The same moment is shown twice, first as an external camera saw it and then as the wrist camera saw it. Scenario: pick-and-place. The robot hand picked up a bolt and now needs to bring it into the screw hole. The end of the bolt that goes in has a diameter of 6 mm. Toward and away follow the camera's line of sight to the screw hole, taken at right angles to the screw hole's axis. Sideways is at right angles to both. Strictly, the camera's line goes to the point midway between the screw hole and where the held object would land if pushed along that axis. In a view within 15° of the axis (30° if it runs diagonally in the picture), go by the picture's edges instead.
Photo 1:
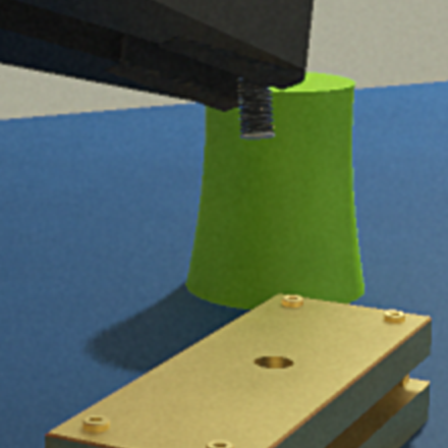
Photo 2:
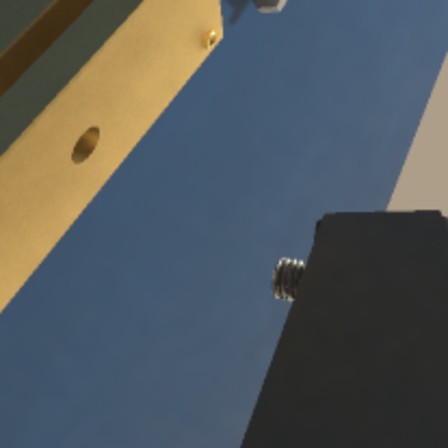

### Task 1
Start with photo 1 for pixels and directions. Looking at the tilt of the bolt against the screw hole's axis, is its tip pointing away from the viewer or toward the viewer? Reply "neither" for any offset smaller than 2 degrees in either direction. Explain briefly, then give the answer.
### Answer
If it were straight, the bolt would be seen about 80° from end-on
It's seen about 97° from end-on
Its rear end leans 97 - 80 = 17° away from the viewer, so its tip points toward the viewer
=> toward
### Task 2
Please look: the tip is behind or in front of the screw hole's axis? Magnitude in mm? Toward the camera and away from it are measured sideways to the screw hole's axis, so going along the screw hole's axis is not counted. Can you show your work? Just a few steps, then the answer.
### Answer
Photo 1: tip at (257, 137), screw hole at (273, 362)
Photo 2: tip at (278, 277), screw hole at (86, 145)
Let g be the gap along the axis, d the offset away from photo 1's camera, and s the offset to the right in photo 1
s ≈ -3.6 mm
In photo 1 it looks 36.3 mm out along the axis: 0.95 g + 0.31 d = 36.3
In photo 2 it looks 3.1 mm across the axis (down is positive): -1.0 d - 0.08 s = 3.1
Solving: g = 39.1 mm, d = -2.8 mm
=> in front, 2.8 mm
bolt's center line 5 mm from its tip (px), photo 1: (255, 107)
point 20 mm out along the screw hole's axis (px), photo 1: (276, 246)
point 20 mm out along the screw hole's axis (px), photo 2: (187, 201)
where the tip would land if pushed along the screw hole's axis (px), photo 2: (67, 157)
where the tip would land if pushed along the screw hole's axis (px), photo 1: (252, 366)
